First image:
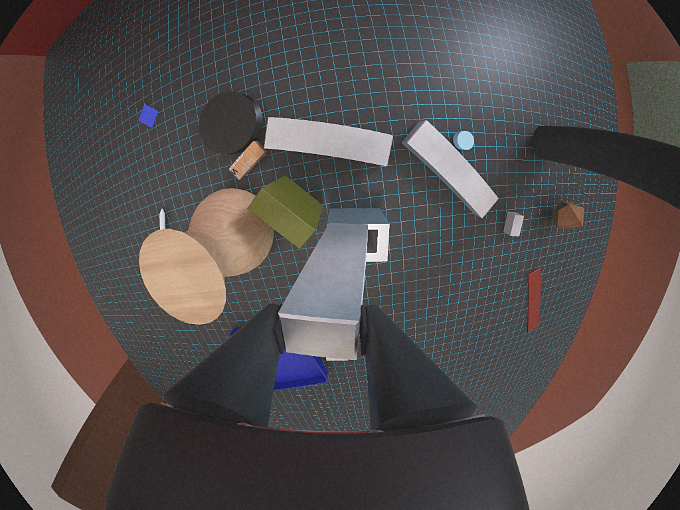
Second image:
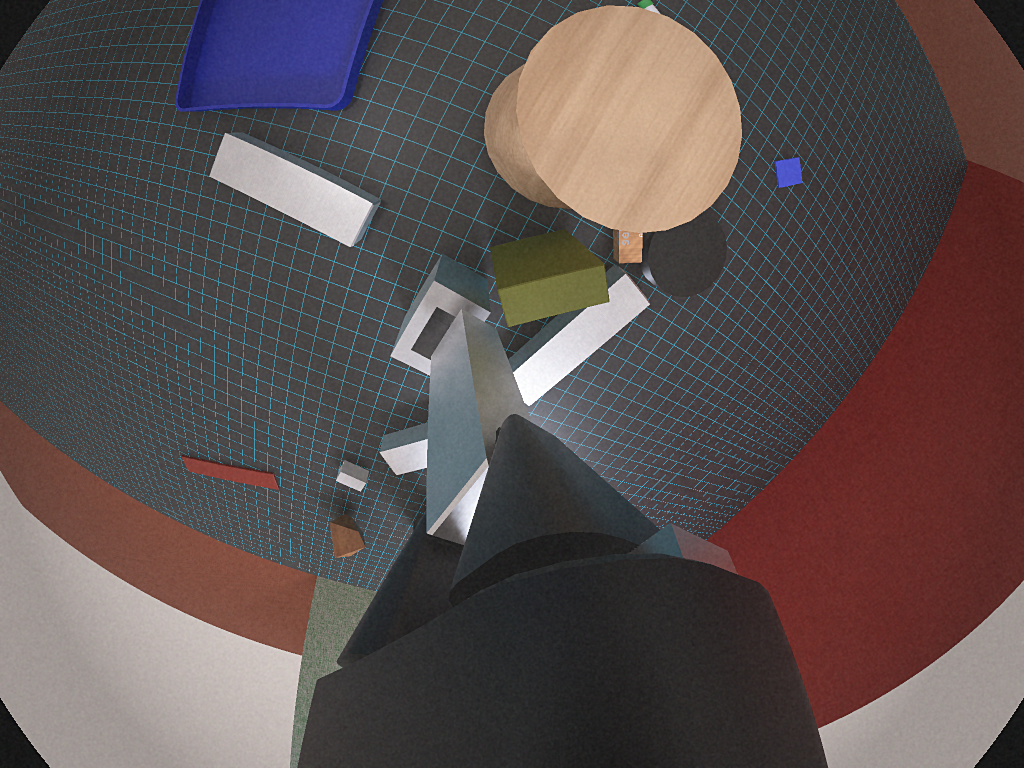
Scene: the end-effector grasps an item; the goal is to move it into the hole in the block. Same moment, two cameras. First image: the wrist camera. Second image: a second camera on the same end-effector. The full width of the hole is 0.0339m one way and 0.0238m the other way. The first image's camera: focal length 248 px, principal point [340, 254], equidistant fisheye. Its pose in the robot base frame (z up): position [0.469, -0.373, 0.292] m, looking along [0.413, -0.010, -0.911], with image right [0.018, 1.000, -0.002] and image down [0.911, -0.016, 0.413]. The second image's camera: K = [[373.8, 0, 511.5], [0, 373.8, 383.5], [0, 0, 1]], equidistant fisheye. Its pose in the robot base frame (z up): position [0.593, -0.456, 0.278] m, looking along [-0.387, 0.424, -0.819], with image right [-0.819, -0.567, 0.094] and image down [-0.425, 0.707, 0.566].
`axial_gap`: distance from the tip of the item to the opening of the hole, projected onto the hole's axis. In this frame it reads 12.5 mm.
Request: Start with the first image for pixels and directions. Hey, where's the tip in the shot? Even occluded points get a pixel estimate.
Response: [348, 235]

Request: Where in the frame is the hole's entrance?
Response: [359, 241]

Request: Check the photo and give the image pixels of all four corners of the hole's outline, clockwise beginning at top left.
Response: [341, 229], [377, 229], [377, 252], [341, 253]

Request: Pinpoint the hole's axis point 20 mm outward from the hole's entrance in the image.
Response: [361, 249]

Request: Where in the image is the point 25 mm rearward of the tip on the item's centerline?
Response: [345, 246]

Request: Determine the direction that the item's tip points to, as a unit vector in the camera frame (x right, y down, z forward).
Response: [0.13, -0.41, 0.90]

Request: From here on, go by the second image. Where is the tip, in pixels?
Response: [463, 341]

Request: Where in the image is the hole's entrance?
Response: [440, 337]

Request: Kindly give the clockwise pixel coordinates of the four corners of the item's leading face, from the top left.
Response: [462, 310], [493, 328], [464, 370], [434, 354]

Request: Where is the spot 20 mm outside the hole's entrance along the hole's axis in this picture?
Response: [437, 354]

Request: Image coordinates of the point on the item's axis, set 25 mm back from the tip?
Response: [465, 359]

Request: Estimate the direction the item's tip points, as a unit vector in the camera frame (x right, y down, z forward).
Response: [-0.17, -0.47, 0.86]

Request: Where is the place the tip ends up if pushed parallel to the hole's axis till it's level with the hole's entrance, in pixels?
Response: [463, 332]

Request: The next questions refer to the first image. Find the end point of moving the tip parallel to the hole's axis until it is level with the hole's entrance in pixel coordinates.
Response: [348, 231]

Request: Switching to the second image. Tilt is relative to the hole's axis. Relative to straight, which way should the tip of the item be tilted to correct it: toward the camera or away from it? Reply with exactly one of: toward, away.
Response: toward

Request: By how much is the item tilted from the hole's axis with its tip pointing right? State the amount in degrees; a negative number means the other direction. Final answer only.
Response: -3

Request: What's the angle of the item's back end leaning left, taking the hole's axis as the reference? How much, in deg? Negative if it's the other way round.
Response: -3

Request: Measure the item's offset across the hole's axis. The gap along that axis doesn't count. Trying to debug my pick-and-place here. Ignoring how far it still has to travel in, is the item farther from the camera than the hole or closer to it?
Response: Closer

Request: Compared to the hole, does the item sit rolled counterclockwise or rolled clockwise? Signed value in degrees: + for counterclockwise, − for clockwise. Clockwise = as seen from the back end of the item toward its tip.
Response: -1
